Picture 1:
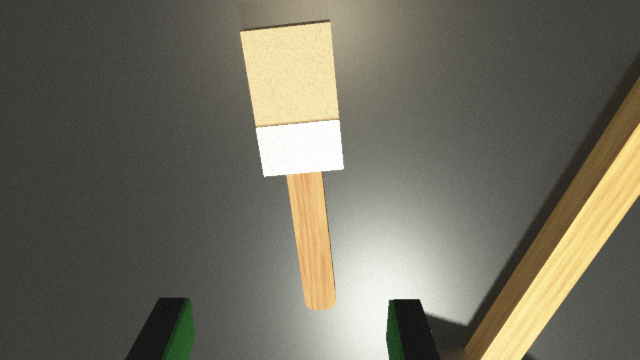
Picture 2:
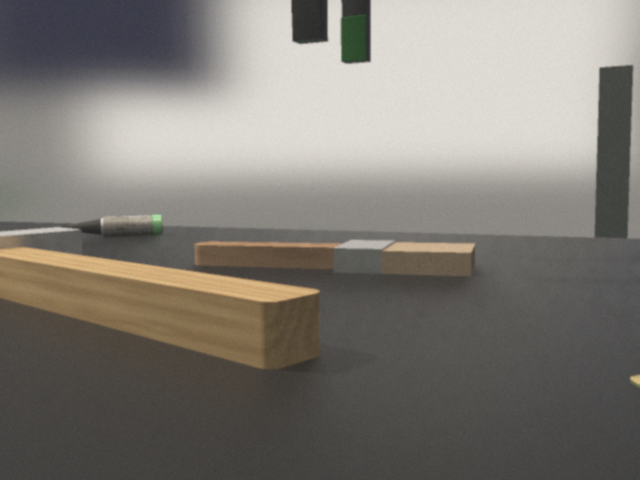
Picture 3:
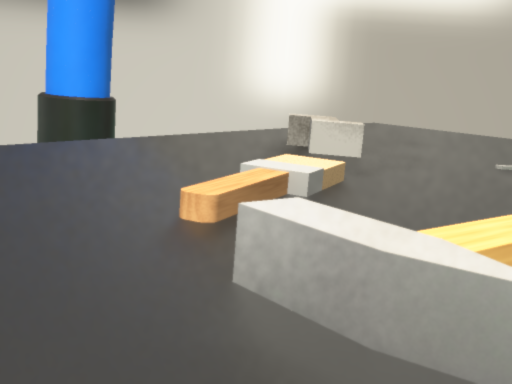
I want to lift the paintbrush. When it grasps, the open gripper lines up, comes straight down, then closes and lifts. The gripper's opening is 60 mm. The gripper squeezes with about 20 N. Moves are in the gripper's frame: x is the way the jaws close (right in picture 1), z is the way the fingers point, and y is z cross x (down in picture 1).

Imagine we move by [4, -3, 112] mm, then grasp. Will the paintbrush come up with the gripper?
Yes

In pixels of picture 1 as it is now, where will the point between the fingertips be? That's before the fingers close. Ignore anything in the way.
[311, 167]

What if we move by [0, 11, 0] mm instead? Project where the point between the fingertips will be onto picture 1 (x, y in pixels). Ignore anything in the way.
[290, 344]

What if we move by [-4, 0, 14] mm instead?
[280, 290]

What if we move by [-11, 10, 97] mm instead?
[281, 203]

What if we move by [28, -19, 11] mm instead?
[380, 247]

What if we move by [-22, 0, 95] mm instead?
[258, 185]
